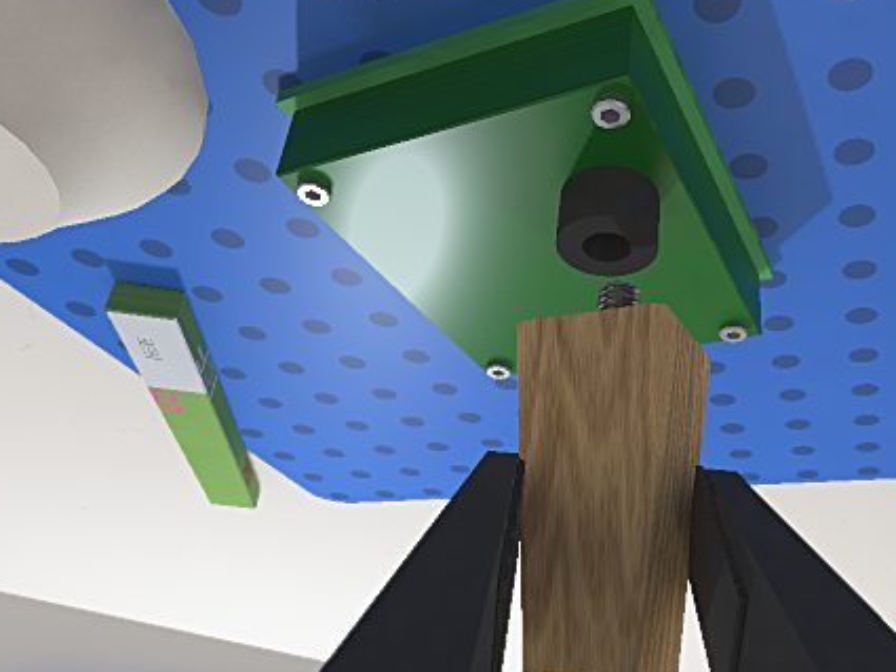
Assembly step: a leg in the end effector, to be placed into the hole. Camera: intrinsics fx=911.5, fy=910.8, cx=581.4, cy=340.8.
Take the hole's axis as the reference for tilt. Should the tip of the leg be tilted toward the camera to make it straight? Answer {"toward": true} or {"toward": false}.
{"toward": false}
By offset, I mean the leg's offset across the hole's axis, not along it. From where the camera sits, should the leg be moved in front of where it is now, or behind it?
in front
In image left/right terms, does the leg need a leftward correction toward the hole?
Yes
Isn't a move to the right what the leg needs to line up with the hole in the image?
No
